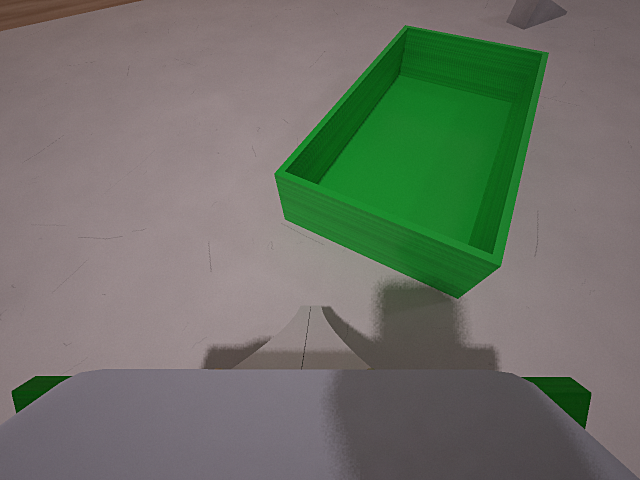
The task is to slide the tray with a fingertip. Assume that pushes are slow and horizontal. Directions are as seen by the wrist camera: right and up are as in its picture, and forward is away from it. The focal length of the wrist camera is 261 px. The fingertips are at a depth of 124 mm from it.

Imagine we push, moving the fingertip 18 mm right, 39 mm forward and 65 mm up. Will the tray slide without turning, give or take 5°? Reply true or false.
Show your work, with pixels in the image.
The push goes from [311, 312] to [342, 190].
In the image, it goes mostly up.
The center of mass is at [422, 139].
The push's line passes left of the center of mass.
Pushing up, left of the center of mass, turns it clockwise.
Answer: false
